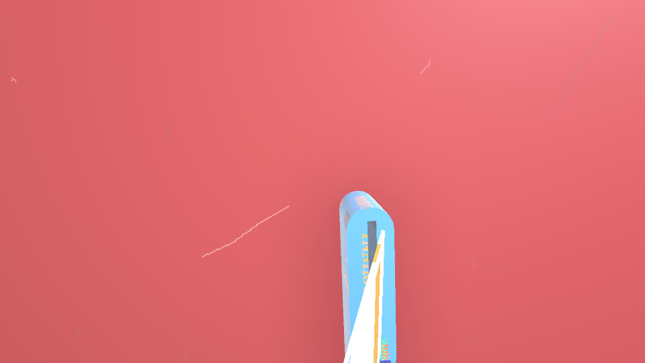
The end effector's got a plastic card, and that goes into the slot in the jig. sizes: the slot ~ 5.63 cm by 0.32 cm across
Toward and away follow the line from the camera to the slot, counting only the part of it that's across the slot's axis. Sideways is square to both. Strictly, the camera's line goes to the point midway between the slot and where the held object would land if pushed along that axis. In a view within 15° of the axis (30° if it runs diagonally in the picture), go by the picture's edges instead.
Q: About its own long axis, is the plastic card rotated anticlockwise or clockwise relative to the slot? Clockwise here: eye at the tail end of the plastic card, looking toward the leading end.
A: Clockwise
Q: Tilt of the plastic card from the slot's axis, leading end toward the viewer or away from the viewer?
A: Toward
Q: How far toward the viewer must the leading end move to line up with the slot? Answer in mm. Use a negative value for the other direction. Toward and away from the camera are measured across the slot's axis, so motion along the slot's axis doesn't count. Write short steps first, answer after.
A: Leading end at (380, 307), slot at (373, 296)
Gap along the axis ≈ 14.0 mm
Pushed straight in, it lands at (373, 288)
Its miss has a component of 7.8 px toward the viewer
Scale that way ≈ 2.62 px/mm
Offset = 7.8 / 2.62 = 3.0 mm
Final answer: -3.0
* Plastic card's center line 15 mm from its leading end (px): (374, 338)
